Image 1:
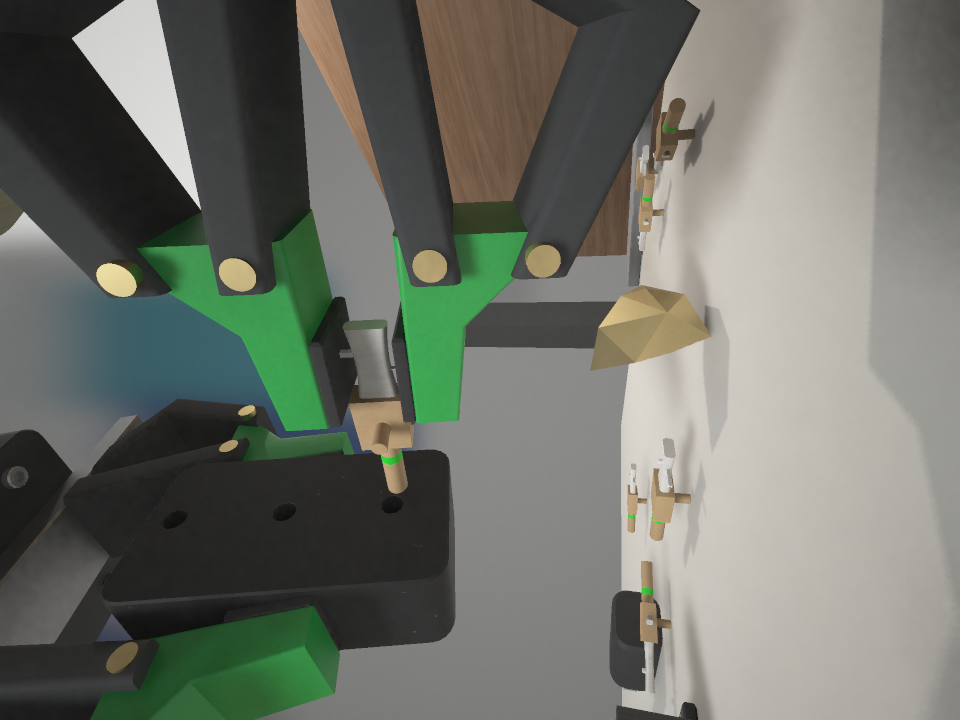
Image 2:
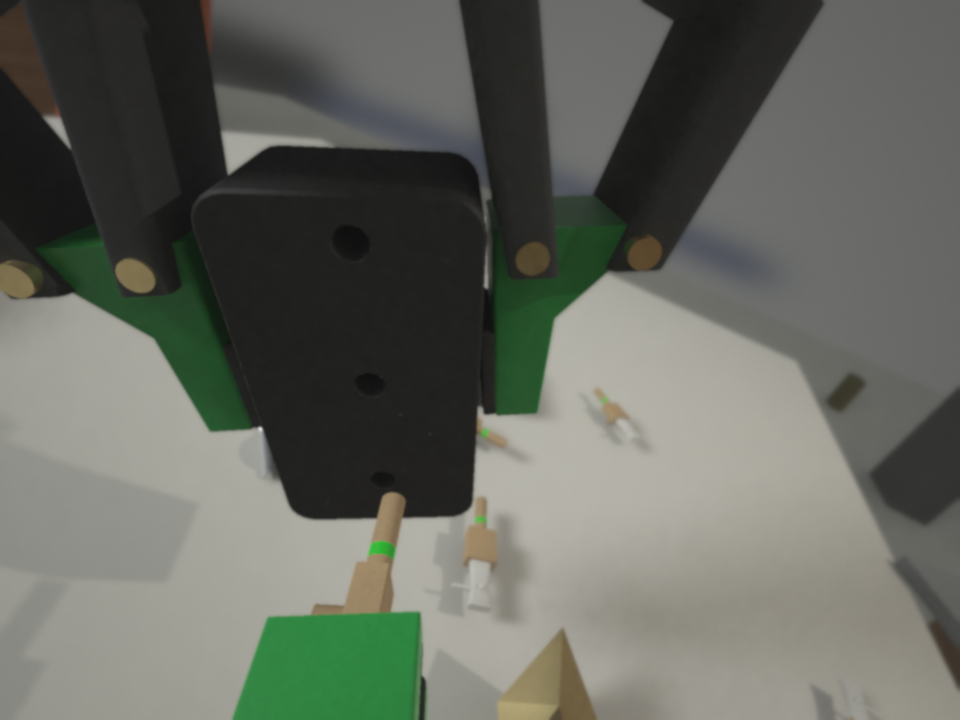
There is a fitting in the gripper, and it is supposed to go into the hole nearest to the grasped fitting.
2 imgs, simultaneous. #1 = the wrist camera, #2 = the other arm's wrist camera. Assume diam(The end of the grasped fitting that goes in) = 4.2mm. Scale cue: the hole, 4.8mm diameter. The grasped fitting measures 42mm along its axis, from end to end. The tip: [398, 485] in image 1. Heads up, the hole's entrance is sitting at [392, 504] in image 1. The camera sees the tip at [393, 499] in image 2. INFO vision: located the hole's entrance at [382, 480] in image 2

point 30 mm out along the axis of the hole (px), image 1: [371, 393]
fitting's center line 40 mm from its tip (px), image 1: [367, 334]
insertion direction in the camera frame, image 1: [0.02, 0.85, 0.53]
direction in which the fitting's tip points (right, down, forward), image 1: [0.01, 0.80, 0.60]
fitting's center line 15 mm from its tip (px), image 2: [375, 581]
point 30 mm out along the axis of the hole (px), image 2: [354, 664]
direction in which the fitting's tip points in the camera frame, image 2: [0.03, -0.60, 0.80]
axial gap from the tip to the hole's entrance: 3.1 mm
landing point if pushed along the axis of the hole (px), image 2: [395, 485]
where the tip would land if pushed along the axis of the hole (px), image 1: [399, 495]
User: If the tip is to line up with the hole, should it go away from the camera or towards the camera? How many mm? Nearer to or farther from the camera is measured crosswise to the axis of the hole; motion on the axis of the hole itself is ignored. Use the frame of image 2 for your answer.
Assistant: towards, 1.0 mm
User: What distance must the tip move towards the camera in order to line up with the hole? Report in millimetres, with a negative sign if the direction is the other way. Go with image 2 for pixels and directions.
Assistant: 1.0
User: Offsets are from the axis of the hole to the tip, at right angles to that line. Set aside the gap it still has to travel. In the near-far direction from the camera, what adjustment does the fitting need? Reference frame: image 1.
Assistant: Move it nearer the camera.
